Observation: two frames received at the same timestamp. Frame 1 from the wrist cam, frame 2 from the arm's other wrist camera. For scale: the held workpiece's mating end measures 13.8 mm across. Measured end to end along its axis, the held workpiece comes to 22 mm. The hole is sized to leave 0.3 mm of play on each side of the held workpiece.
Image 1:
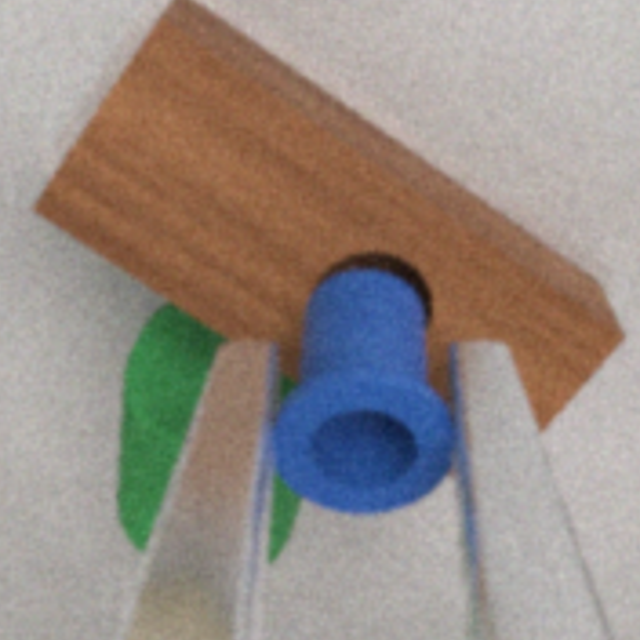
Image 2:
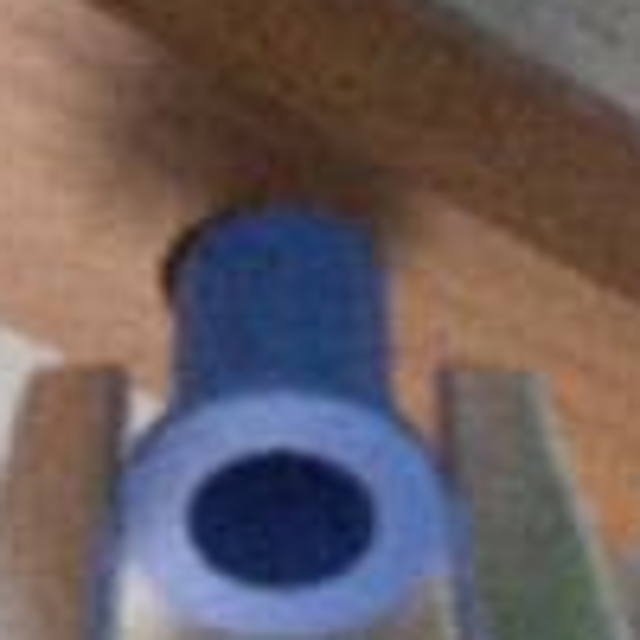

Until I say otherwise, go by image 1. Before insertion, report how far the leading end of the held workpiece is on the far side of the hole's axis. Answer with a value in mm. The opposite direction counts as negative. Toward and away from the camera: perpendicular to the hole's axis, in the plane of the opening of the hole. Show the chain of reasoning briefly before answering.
Image 1: tip at [363, 319], hole at [371, 308]
Image 2: tip at [281, 294], hole at [268, 283]
Let g be the gap along the axis, d the offset away from image 1's camera, and s the offset to the right in image 1
s ≈ -0.9 mm
In image 1 it looks 1.2 mm out along the axis: 0.42 g + 0.91 d + 0.01 s = 1.2
In image 2 it looks 0.6 mm out along the axis: 0.73 g - 0.68 d + 0.05 s = 0.6
Solving: g = 1.5 mm, d = 0.6 mm
Answer: +0.6
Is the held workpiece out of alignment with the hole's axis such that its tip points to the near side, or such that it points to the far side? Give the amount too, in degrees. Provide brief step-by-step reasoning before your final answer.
If it were straight, the held workpiece would be seen about 26° from end-on
It's seen about 37° from end-on
Its back end leans 37 - 26 = 11° to the far side, so its tip points to the near side
Answer: 11° to the near side
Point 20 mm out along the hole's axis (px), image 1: [376, 391]
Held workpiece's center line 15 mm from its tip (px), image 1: [363, 404]
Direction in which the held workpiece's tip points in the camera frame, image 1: [0.00, -0.48, 0.88]
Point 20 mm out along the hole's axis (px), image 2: [259, 529]
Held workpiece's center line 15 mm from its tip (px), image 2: [281, 442]
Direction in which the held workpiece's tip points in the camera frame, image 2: [0.00, -0.48, 0.88]
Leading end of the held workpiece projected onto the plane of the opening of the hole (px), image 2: [281, 277]
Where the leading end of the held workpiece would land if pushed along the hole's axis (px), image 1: [363, 314]
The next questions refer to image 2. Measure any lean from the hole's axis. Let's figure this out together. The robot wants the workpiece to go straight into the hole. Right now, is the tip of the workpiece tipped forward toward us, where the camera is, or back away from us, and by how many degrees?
Back away from us, 11 degrees.
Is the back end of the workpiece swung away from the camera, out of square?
No
